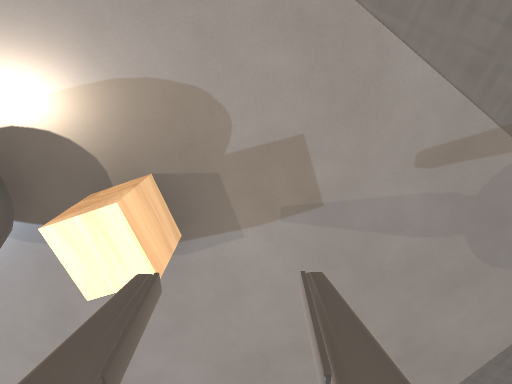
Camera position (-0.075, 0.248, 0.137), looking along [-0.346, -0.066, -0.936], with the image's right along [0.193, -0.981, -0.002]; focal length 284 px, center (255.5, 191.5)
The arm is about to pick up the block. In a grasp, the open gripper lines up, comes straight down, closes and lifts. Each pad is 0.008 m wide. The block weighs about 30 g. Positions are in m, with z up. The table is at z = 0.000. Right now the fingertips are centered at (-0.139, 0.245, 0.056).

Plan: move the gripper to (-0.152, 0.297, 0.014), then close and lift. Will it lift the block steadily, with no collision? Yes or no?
Yes
